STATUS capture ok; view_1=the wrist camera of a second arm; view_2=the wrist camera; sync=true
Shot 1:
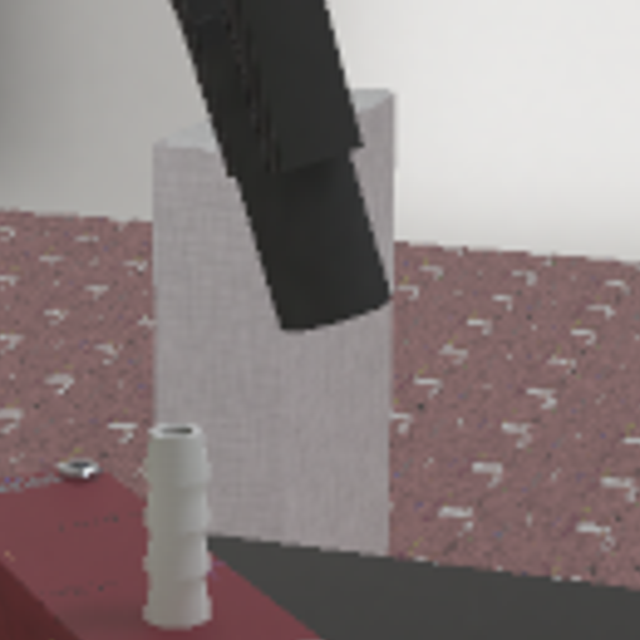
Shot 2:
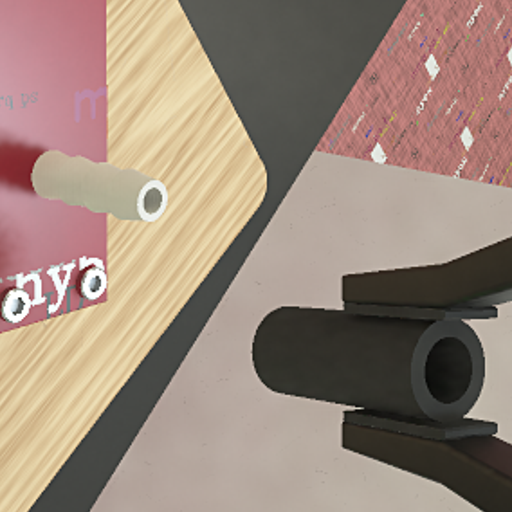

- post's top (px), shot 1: [176, 430]
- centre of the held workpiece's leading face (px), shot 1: [336, 315]
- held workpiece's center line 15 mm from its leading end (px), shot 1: [304, 203]
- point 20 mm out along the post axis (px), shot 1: [175, 290]
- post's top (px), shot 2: [152, 200]
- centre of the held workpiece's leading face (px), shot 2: [286, 349]
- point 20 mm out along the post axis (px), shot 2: [240, 224]
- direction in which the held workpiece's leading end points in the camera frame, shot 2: [-0.52, 0.00, 0.85]
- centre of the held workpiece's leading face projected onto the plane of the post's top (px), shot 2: [196, 318]
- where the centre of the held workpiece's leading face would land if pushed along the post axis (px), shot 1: [334, 471]
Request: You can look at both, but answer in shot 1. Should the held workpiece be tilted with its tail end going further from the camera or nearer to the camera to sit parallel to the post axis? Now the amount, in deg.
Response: nearer, 8°
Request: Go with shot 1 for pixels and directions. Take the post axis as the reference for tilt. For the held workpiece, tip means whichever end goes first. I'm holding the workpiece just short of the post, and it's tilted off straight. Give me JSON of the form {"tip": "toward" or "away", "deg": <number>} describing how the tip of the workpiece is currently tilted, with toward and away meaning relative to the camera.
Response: {"tip": "toward", "deg": 8}
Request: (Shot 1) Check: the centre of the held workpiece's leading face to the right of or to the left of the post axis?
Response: right
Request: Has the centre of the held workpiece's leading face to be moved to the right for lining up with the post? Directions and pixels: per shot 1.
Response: no
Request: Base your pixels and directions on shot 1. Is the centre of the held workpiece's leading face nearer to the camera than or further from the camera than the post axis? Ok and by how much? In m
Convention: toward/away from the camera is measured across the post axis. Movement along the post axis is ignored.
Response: nearer, 0.016 m
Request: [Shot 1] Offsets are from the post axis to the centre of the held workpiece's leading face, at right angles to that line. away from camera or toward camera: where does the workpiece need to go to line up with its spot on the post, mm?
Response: away from camera, 16 mm
